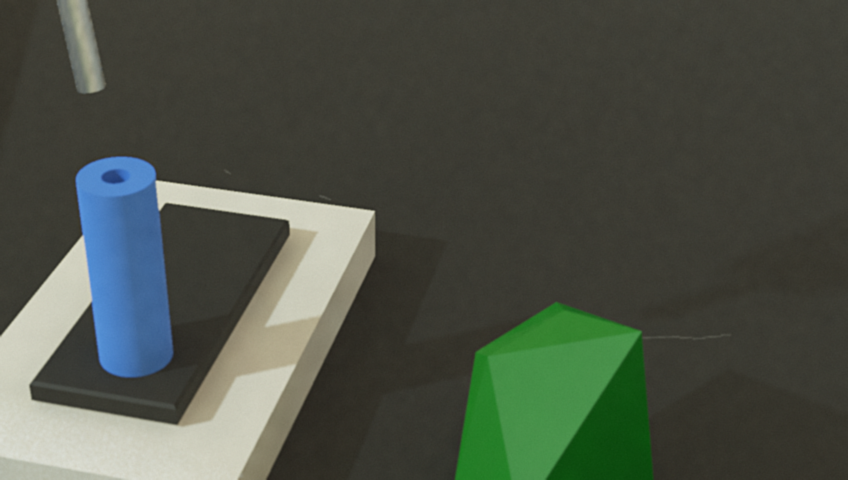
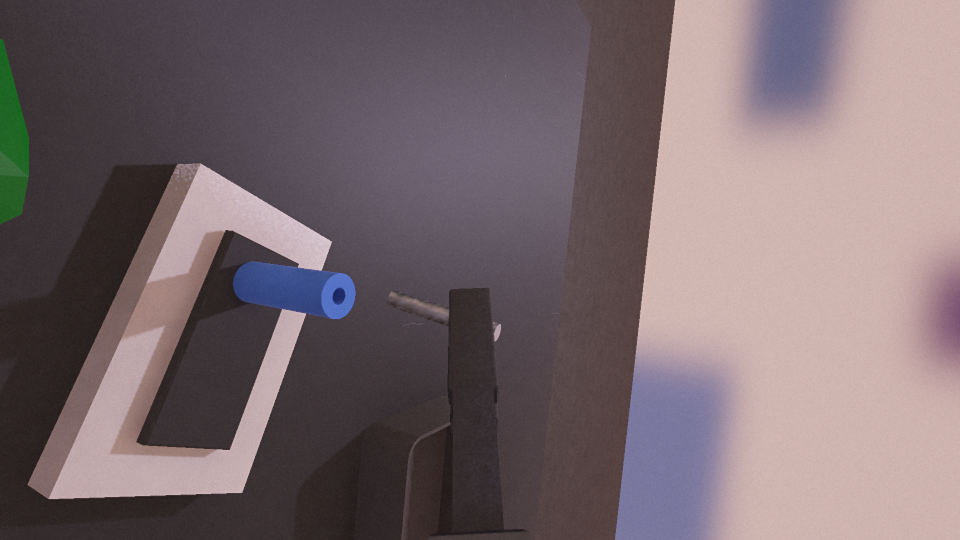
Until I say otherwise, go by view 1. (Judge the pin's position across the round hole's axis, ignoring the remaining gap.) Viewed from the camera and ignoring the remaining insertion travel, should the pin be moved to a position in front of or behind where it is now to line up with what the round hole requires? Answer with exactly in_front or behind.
behind
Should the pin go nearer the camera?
No
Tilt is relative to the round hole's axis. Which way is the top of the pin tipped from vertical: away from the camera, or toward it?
away
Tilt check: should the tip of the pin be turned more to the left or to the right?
left
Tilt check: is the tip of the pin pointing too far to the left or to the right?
right
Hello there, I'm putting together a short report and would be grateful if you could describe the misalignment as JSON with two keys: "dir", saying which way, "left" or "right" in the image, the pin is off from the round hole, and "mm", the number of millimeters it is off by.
{"dir": "left", "mm": 2.9}
